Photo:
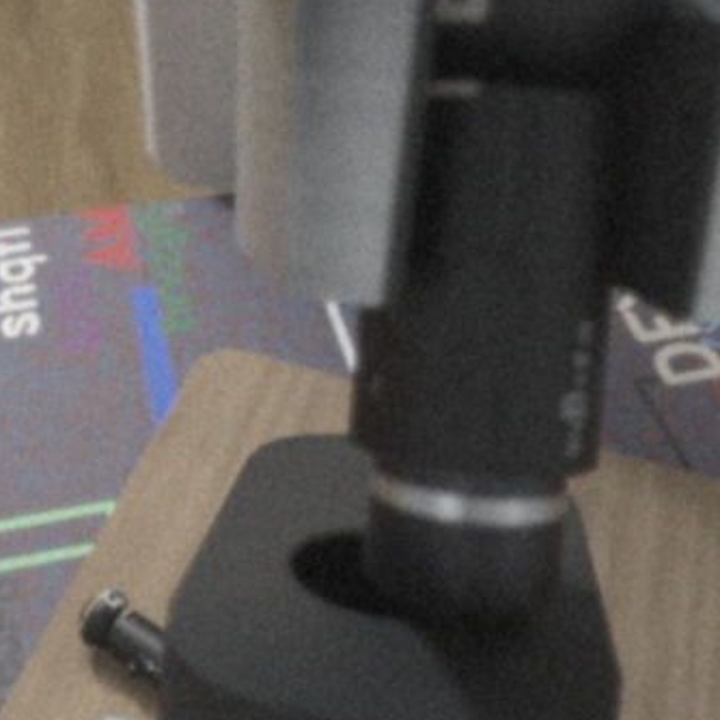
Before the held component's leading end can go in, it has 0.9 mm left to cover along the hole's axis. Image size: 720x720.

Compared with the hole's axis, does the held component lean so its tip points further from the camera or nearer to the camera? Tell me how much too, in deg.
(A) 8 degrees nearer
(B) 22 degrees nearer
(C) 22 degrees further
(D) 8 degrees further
A

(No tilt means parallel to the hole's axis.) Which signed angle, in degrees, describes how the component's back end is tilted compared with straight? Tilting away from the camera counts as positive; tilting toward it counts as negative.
+8°

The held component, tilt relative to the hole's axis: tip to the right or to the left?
right

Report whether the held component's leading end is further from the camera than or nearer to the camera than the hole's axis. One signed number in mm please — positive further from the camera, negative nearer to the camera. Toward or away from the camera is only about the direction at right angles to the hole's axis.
-2

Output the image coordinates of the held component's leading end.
[459, 581]

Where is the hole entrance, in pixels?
[385, 570]

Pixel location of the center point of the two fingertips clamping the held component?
[489, 280]

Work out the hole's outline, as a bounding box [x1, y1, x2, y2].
[290, 529, 480, 619]

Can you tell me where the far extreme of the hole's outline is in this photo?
[393, 532]

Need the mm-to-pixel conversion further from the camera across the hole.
7.3

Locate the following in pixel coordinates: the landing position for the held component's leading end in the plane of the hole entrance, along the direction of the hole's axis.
[457, 596]
